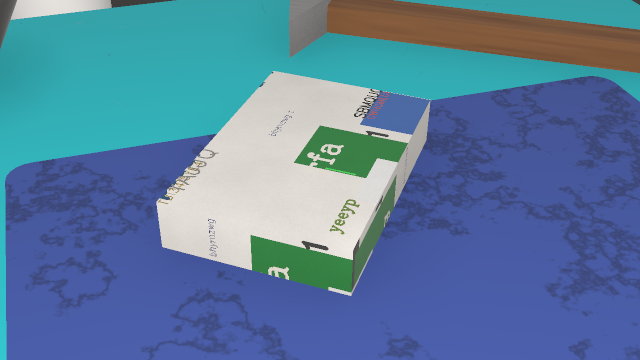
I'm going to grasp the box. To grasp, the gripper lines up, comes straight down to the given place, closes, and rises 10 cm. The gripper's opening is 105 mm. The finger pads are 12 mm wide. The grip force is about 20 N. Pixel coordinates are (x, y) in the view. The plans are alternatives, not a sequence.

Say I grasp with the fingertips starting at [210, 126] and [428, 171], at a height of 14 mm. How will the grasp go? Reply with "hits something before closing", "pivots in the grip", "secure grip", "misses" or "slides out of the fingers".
secure grip

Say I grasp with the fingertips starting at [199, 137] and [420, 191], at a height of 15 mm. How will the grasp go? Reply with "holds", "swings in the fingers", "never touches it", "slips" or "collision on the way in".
holds

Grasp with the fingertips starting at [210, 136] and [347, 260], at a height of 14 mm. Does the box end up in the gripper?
No.

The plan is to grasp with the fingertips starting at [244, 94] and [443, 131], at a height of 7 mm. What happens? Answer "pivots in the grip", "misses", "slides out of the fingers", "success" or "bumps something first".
success

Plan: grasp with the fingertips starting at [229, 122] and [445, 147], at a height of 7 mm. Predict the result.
It's held firmly, and lifts cleanly.

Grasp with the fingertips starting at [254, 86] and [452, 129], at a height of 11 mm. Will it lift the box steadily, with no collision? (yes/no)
yes

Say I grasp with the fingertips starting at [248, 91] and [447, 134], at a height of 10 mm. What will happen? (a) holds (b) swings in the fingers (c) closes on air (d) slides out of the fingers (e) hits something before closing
a
